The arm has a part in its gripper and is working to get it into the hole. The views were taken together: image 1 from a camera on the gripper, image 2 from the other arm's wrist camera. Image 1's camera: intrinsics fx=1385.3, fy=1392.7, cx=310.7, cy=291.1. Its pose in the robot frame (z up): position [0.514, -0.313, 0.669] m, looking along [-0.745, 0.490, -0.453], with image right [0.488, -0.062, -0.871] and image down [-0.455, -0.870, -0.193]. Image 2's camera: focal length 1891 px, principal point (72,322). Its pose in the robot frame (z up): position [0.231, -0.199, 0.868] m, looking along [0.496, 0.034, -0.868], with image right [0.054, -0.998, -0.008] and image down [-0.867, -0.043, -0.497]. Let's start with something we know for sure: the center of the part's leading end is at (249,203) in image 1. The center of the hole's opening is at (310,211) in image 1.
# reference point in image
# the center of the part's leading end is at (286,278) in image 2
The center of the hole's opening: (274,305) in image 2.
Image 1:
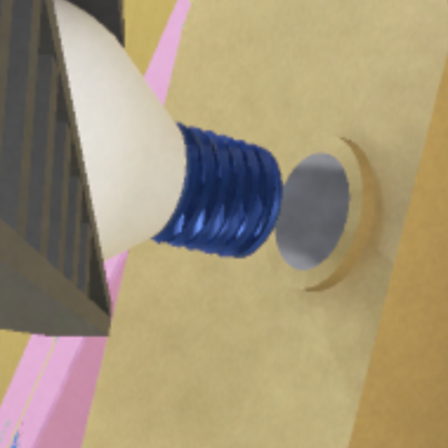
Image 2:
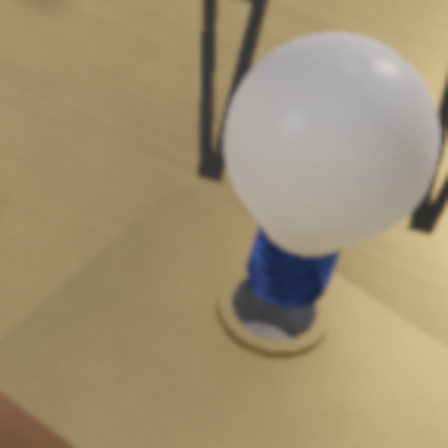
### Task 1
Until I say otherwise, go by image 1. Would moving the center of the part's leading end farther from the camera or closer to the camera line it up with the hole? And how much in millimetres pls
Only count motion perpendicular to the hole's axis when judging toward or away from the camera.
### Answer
closer, 1 mm
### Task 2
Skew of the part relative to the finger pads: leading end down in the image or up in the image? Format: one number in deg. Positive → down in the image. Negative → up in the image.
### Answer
-2
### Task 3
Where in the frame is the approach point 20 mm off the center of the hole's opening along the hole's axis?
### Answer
(173,176)
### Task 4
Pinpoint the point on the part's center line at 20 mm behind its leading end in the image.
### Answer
(104,167)
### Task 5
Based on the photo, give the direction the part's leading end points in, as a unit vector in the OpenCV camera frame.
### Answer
[0.77, 0.16, 0.62]
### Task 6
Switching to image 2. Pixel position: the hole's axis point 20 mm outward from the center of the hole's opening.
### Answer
(299,227)
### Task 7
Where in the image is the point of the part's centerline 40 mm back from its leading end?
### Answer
(342,105)
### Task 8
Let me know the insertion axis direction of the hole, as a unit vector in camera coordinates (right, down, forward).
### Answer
[-0.11, 0.61, 0.78]
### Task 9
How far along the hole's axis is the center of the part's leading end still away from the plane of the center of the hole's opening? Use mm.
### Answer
9 mm
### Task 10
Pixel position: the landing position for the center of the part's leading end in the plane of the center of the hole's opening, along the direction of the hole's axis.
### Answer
(276,310)
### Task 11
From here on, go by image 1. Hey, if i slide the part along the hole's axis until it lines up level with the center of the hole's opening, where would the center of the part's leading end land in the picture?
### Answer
(306,217)
